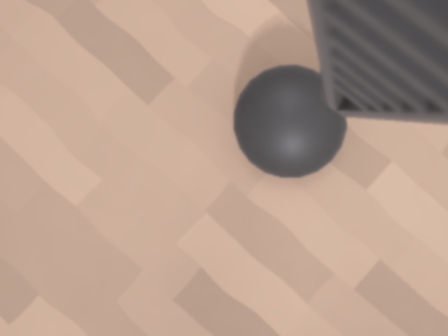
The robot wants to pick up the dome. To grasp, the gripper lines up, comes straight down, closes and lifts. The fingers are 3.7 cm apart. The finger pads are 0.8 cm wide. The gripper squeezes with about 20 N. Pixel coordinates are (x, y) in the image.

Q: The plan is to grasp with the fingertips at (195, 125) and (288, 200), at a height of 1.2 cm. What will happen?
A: The fingers miss it, and close on air.
